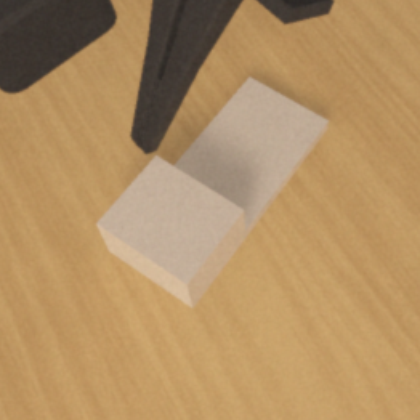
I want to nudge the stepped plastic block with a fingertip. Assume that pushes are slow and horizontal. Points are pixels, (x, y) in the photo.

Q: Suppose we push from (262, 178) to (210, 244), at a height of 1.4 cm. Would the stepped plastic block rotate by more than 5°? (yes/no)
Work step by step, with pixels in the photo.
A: In the photo, it goes mostly down.
The center of mass is at (199, 205).
The push's line passes right of the center of mass.
Pushing down, right of the center of mass, turns it clockwise.
Answer: yes
